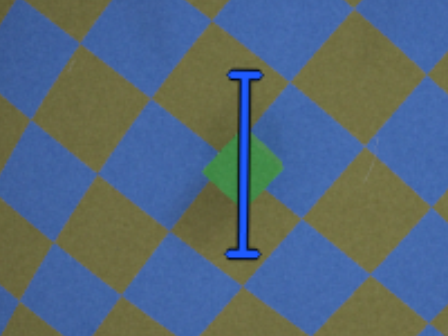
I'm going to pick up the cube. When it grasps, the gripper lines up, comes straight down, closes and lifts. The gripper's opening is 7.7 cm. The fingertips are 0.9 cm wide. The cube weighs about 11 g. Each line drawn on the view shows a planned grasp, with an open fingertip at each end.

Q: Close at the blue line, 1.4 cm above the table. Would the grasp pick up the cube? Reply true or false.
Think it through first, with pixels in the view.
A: Open fingertips: [242, 254] and [245, 75]
Way in: clear.
The fingers overlap it by 0.9 cm from their tips.
Width at the pads: 3.2 cm
Once gripped, the pads press on it head-on.
Weight: about 11 g
Center of mass: [243, 166], 0.0 cm horizontally from the middle of where it's gripped
The pads can hold that.
Answer: true
